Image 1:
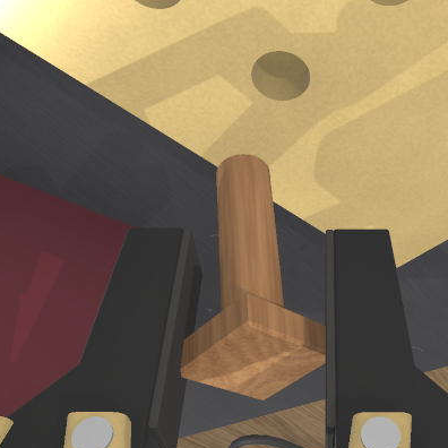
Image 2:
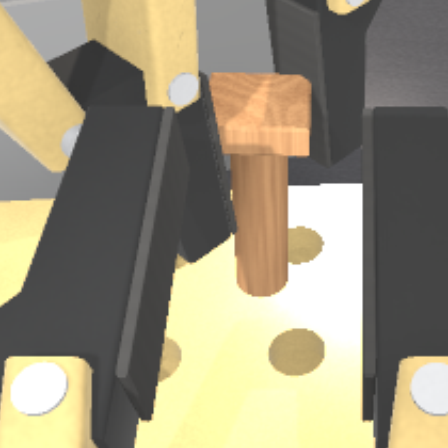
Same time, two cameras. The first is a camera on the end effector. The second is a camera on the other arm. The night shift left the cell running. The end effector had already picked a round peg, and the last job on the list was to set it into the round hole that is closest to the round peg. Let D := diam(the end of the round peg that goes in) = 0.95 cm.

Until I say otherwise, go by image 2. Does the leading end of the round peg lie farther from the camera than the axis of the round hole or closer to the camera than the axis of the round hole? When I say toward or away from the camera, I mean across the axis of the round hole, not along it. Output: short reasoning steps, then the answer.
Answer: Image 2: tip at [262, 280], round hole at [296, 351]
Image 1: tip at [243, 171], round hole at [280, 76]
Let g be the gap along the axis, d the offset away from image 2's camera, and s the offset to the right in image 2
s ≈ -4.6 mm
In image 2 it looks 13.6 mm out along the axis: 0.58 g + 0.81 d + 0.02 s = 13.6
In image 1 it looks 16.9 mm out along the axis: 0.59 g - 0.7 d + 0.39 s = 16.9
Solving: g = 28.0 mm, d = -3.1 mm
=> closer
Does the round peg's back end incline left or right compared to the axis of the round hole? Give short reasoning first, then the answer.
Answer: Tip at [262, 280]
30 mm back along its center line: [259, 148]
If it were straight, that would be at [242, 160]
The difference has a component of 18.3 px right
At about 6.22 px/mm, that's 18.3 / 6.22 = 2.9 mm
Its back end leans asin(2.9 / 30) = 6° that way, so its tip points left
=> right
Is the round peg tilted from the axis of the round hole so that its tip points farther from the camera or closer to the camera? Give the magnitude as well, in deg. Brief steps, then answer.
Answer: Tip at [262, 280]
30 mm back along its center line: [259, 148]
If it were straight, that would be at [242, 160]
The difference has a component of 9.9 px farther from the camera
At about 4.03 px/mm, that's 9.9 / 4.03 = 2.5 mm
Its back end leans asin(2.5 / 30) = 5° that way, so its tip points closer to the camera
=> 5 degrees closer
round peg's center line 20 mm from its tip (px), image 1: [249, 258]
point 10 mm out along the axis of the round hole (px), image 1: [278, 108]
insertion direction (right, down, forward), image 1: [-0.01, -0.81, 0.59]
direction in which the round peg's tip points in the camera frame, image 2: [-0.06, 0.80, 0.59]
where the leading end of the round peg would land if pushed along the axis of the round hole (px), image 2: [276, 367]
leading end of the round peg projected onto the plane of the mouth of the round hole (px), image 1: [253, 76]
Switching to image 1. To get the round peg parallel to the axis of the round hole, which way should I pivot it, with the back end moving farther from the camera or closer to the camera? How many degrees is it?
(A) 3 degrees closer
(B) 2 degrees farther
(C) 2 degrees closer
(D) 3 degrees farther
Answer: B
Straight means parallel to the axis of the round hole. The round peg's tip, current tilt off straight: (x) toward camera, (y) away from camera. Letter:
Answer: y
